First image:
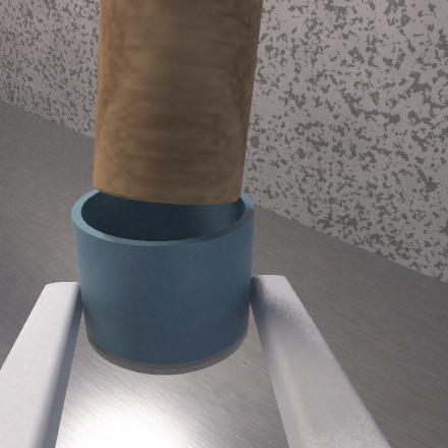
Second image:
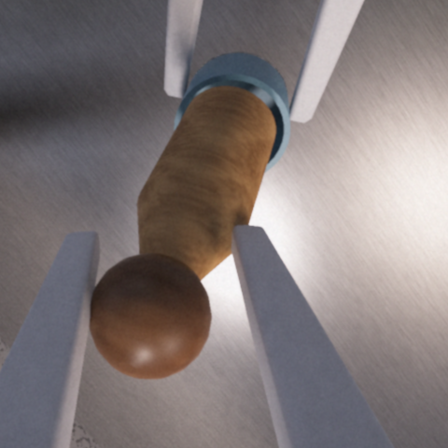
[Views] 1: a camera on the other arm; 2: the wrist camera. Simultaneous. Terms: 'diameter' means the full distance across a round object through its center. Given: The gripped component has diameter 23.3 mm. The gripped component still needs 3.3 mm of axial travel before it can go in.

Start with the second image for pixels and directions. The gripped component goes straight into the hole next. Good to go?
No. Tilt the gripped component's tail end 7° to the right and 12° toward the viewer, pivoting on its leading end. Move the gripped component 2.5 mm away from the viewer. Then guide it straight in.
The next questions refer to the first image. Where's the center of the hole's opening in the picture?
(163, 205)
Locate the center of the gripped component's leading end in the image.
(166, 192)
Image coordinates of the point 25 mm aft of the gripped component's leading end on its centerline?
(179, 21)
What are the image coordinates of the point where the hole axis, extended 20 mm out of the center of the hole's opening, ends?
(158, 79)
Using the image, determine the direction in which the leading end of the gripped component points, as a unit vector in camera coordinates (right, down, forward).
[-0.08, 0.96, 0.27]
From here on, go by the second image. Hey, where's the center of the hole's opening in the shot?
(230, 131)
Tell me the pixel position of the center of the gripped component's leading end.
(229, 126)
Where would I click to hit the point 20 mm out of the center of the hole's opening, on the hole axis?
(224, 164)
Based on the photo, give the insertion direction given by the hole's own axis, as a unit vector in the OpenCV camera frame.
[0.20, -0.51, 0.84]
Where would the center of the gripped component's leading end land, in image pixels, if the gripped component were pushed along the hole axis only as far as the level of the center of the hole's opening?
(230, 121)
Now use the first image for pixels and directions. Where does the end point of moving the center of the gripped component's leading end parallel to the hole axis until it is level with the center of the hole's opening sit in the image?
(167, 211)
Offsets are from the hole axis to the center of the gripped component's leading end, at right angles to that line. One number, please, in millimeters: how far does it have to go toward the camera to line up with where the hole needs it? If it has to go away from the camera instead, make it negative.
-2.5 mm
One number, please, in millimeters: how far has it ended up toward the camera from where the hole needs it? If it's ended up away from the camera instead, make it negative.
+2.5 mm
